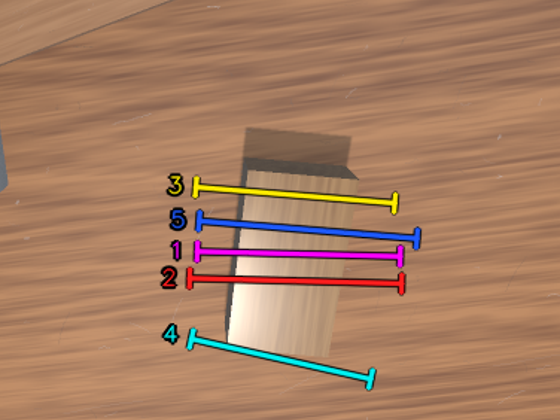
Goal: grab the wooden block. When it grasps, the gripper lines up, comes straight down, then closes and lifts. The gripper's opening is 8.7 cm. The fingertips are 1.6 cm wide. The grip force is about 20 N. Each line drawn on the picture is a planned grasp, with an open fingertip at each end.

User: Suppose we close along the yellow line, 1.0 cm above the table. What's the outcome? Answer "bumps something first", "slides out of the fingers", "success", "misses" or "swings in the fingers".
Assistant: success
